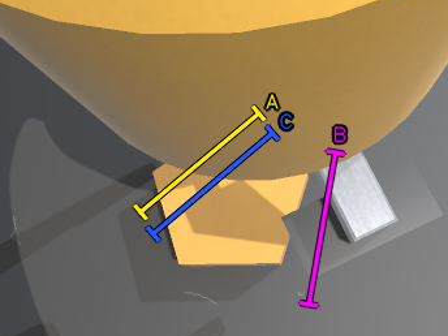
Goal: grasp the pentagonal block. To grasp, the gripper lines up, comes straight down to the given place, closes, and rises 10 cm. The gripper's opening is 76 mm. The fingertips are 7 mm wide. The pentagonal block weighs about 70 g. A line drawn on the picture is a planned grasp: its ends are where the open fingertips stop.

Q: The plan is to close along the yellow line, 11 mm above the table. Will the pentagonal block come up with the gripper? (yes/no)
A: yes
